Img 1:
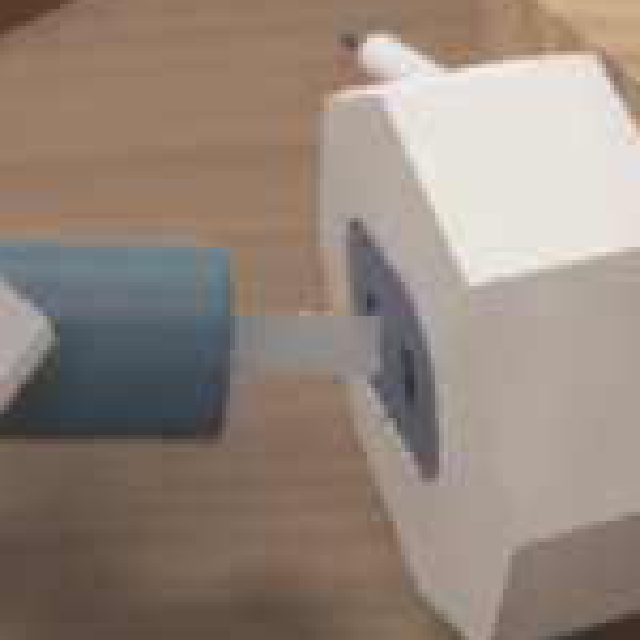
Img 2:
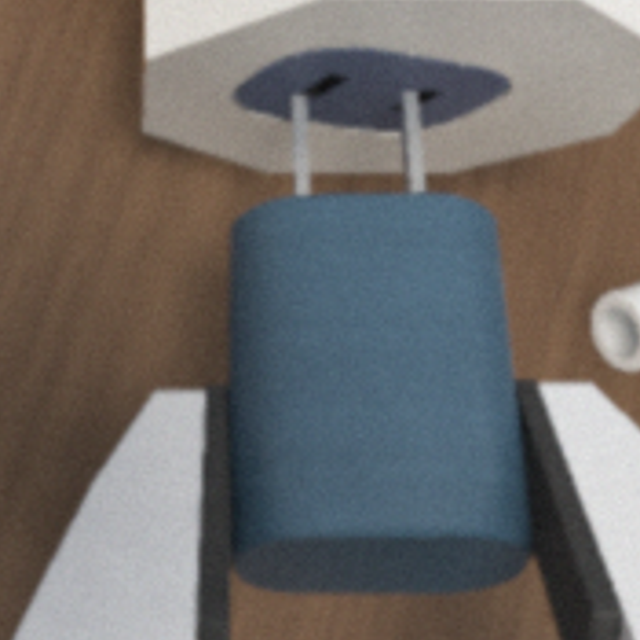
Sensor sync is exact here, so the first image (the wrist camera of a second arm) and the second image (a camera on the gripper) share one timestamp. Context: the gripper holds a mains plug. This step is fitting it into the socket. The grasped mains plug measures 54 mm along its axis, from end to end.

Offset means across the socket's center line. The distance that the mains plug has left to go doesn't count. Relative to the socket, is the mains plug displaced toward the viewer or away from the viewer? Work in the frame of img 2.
Toward the viewer
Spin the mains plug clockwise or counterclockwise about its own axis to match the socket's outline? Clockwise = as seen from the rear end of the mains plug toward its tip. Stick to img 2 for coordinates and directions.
Clockwise
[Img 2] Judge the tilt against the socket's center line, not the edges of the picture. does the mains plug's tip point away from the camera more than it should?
yes
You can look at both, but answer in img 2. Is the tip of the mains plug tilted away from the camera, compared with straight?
Yes
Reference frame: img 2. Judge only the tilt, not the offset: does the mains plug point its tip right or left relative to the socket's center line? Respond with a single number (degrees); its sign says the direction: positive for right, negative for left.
-1
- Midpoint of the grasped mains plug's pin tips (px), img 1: (368, 342)
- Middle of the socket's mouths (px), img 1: (390, 348)
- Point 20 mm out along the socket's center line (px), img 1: (215, 390)
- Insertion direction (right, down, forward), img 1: [0.94, -0.24, 0.26]
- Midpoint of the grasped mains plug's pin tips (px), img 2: (353, 106)
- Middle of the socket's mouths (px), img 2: (370, 93)
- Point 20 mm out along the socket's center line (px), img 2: (378, 260)
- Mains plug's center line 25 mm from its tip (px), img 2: (364, 300)
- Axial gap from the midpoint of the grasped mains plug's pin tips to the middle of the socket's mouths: 0.18 cm
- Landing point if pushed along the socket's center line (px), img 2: (352, 91)
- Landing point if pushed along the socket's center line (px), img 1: (384, 339)
